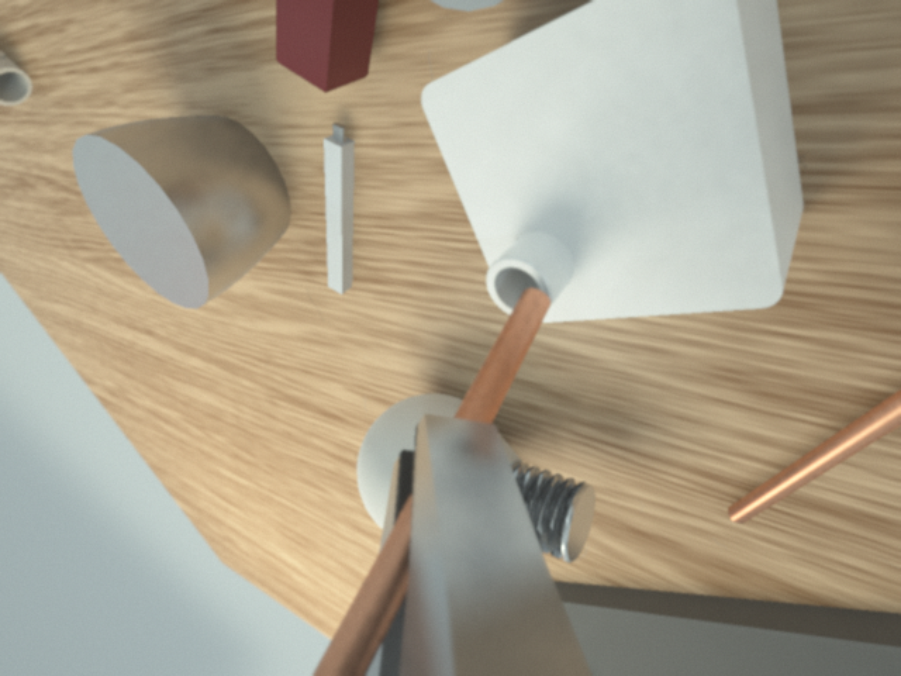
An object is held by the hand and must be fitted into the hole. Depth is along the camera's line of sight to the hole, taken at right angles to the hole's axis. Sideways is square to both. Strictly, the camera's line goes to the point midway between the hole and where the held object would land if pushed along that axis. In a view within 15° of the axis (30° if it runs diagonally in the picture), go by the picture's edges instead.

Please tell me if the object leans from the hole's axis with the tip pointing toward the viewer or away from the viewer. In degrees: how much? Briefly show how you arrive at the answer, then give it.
If it were straight, the object would be seen about 41° from end-on
It's seen about 51° from end-on
Its tail end leans 51 - 41 = 10° away from the viewer, so its tip points toward the viewer
=> toward, 10°

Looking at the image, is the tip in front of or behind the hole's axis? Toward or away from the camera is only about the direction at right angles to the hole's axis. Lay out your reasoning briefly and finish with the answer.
Tip at [536, 299], hole at [517, 290]
Gap along the axis ≈ 0.8 mm
Pushed straight in, it lands at [538, 297]
Its miss has a component of 8.0 px toward the viewer
Scale that way ≈ 3.98 px/mm
Offset = 8.0 / 3.98 = 2.0 mm
=> in front

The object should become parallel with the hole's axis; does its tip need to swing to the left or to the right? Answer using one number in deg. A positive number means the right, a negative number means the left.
10
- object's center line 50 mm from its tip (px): [404, 550]
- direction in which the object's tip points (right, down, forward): [0.45, -0.74, 0.51]
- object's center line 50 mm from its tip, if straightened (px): [368, 503]
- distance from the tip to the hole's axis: 4.4 mm
